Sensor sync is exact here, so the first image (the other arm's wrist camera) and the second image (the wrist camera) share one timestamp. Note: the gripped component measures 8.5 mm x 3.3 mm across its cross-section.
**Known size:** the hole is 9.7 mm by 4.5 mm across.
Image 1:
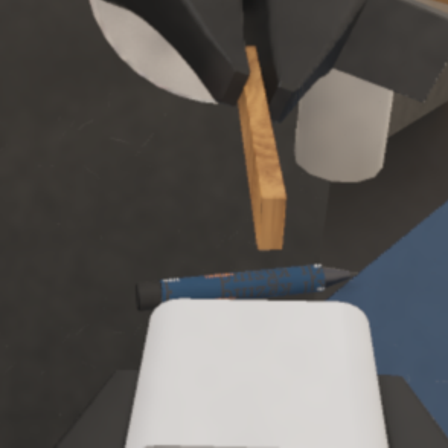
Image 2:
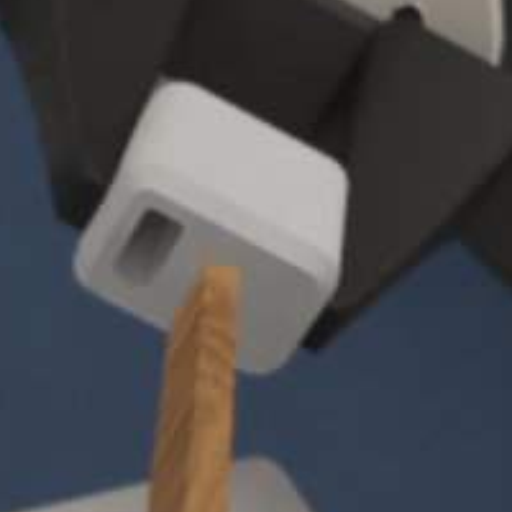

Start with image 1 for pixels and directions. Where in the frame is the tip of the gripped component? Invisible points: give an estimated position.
[271, 224]
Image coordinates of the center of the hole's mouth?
[314, 347]
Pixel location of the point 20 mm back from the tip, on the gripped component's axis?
[258, 145]
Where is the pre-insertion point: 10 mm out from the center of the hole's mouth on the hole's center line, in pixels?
[310, 290]
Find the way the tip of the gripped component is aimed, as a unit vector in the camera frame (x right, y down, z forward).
[0.08, 0.39, -0.92]
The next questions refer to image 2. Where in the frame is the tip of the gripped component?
[204, 298]
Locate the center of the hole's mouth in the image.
[146, 250]
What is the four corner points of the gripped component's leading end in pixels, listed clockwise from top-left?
[207, 257], [240, 270], [201, 338], [169, 325]
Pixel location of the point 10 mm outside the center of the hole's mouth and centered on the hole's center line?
[126, 306]
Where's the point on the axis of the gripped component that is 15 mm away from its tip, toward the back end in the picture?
[194, 411]
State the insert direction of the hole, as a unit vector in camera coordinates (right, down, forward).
[0.11, -0.35, 0.93]
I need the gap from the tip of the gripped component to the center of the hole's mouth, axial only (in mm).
14
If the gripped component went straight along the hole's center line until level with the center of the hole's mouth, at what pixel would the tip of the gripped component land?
[224, 219]
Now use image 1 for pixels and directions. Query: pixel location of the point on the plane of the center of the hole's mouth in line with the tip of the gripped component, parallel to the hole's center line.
[272, 296]
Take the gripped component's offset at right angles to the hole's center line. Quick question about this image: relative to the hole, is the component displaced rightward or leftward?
It's displaced leftward.
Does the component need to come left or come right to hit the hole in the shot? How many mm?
Right, 5 mm
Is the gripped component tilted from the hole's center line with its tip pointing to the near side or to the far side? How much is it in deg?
1 degree to the far side
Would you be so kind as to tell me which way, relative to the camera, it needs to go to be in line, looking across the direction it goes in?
Away from the camera
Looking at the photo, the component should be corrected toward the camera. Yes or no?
No
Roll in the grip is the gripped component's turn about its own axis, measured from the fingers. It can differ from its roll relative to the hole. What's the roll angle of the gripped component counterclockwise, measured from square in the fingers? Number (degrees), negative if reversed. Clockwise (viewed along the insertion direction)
-21
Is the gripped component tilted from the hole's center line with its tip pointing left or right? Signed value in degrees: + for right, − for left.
6
